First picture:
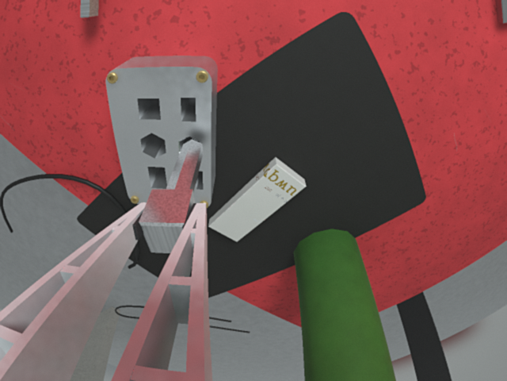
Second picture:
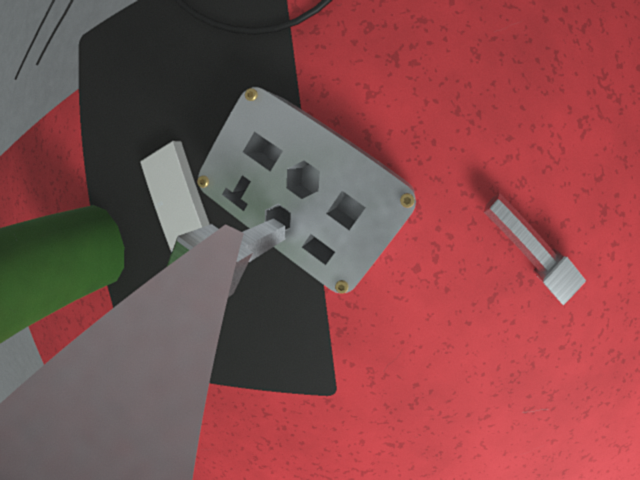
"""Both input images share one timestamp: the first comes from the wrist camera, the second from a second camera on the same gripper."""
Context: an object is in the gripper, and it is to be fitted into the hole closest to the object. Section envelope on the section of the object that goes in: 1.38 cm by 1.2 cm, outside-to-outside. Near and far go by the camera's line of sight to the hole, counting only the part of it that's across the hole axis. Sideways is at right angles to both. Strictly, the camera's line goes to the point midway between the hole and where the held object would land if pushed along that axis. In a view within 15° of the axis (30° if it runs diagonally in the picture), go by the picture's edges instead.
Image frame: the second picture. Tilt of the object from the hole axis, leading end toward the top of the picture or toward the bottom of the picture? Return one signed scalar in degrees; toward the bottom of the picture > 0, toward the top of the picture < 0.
0.0

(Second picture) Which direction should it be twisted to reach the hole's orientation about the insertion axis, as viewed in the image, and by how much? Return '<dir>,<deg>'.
clockwise,4.7

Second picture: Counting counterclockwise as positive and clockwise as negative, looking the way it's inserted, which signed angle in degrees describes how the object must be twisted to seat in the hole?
-4.7°

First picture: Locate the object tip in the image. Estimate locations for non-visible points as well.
(193, 148)

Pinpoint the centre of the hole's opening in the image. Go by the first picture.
(189, 147)

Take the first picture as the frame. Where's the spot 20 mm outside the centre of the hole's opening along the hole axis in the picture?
(183, 165)

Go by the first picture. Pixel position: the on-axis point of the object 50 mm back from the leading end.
(176, 203)

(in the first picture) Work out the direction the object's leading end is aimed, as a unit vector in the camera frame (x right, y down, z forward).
[0.00, -0.64, 0.77]

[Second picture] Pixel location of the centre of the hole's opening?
(277, 219)

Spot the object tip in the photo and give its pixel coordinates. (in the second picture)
(274, 232)

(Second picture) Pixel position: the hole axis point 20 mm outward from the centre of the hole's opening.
(261, 226)

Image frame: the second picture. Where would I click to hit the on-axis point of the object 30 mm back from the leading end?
(247, 246)

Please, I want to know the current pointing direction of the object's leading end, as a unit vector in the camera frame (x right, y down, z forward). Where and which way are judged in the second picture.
[0.27, -0.22, 0.94]

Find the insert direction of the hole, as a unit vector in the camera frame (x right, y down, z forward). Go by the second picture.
[0.27, -0.22, 0.94]

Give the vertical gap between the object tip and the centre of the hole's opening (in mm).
7.3 mm

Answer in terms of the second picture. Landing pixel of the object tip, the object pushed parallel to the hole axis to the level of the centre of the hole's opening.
(279, 229)

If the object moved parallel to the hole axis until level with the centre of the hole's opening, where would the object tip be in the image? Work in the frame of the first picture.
(195, 142)
